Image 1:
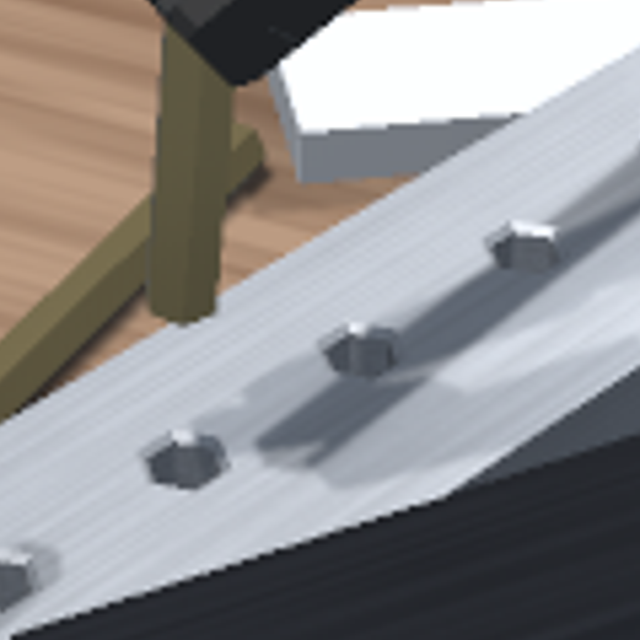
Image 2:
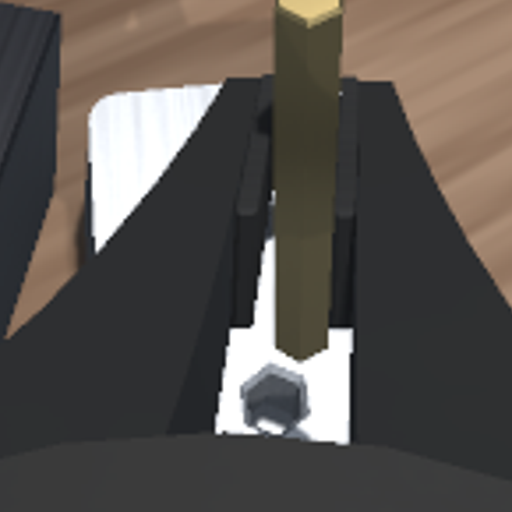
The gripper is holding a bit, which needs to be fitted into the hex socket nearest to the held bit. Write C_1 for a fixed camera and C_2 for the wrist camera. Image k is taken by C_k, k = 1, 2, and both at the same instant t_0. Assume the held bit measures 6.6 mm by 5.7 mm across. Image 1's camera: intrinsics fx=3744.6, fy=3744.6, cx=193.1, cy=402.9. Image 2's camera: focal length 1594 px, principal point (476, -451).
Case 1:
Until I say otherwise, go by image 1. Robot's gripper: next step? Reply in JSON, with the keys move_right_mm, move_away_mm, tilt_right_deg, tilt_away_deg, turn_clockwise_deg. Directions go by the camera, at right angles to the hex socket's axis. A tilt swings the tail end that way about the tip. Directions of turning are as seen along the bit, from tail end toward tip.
{"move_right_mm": 0.2, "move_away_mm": -1.3, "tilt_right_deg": -3, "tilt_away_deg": 5, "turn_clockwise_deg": -12}
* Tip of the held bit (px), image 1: (180, 303)
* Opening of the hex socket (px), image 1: (183, 459)
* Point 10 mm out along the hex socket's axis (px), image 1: (183, 367)
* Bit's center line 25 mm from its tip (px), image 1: (198, 67)
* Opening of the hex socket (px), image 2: (275, 400)
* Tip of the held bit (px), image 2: (301, 334)
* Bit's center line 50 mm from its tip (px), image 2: (308, 42)
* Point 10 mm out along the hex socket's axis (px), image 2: (284, 355)
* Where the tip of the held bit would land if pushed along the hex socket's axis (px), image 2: (285, 405)
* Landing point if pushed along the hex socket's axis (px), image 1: (180, 450)
